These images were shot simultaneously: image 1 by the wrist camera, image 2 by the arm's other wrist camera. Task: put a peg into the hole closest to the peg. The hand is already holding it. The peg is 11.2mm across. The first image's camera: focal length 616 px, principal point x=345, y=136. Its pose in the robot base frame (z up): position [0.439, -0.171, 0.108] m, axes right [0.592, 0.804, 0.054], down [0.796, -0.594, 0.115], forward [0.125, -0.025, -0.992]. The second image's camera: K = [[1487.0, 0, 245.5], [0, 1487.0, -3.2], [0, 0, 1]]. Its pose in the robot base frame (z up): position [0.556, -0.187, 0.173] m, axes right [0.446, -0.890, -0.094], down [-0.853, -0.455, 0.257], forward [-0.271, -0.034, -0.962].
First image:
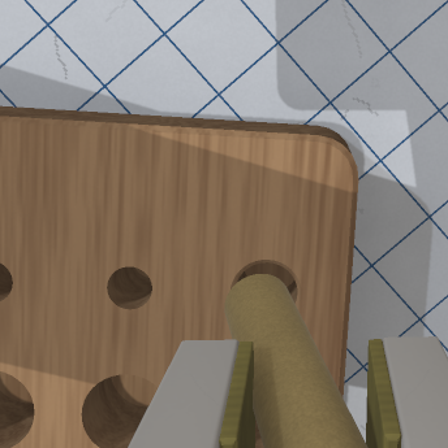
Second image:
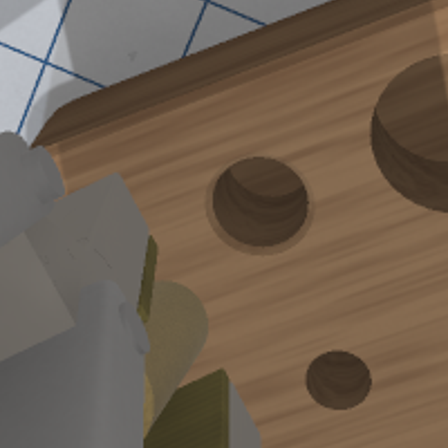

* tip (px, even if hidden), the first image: x=256, y=300
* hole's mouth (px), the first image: x=266, y=294
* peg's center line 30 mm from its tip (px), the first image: x=301, y=415
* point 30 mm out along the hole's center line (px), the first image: x=253, y=357
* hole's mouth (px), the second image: x=259, y=204
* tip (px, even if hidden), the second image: x=165, y=324
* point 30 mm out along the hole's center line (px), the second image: x=239, y=299
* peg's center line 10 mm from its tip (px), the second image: x=153, y=338
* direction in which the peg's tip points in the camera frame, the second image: [0.09, 0.06, 0.99]
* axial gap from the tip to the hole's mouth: 30 mm
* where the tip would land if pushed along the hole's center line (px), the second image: x=195, y=228
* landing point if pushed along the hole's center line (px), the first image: x=268, y=249
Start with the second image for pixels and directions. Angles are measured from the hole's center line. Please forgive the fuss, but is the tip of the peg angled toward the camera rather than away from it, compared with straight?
No
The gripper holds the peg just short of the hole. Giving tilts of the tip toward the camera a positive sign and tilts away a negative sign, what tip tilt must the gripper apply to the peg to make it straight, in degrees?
+18°
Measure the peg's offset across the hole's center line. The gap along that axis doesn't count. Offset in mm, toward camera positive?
-6 mm
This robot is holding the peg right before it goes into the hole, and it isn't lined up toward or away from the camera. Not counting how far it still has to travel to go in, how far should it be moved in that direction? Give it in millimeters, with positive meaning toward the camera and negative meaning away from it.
+6 mm
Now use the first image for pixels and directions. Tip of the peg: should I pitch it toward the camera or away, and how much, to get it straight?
Away, 5°
